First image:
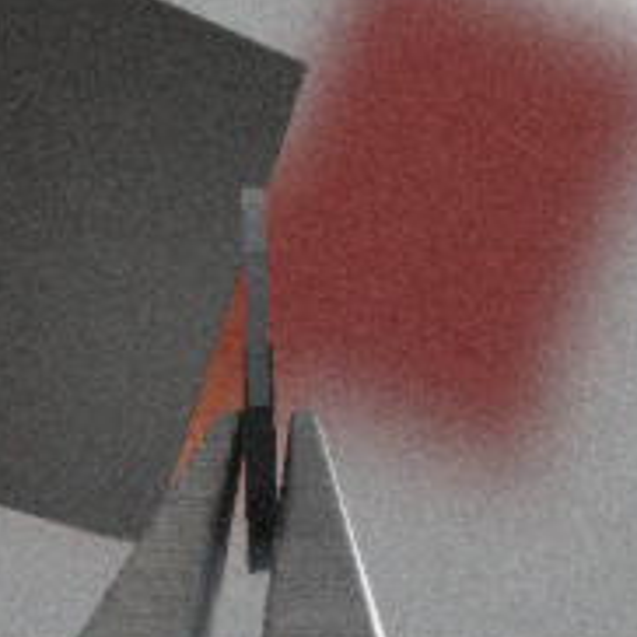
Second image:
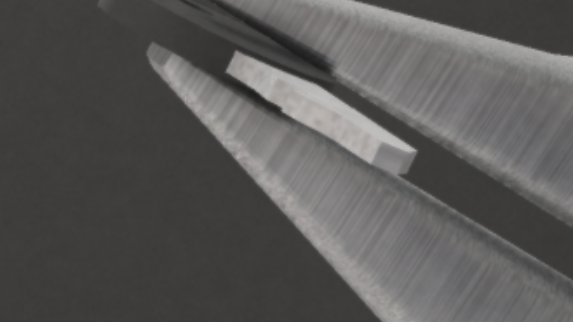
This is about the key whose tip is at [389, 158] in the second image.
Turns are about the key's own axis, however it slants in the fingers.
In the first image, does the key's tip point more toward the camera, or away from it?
toward
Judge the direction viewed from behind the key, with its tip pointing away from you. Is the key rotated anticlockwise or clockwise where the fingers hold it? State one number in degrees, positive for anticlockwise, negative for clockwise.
-7
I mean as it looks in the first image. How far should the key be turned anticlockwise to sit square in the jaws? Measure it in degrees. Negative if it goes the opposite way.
-7
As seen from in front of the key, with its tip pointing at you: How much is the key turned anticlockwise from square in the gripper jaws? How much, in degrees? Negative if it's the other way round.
7
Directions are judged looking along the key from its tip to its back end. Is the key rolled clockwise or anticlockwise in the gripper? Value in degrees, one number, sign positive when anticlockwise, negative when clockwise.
7
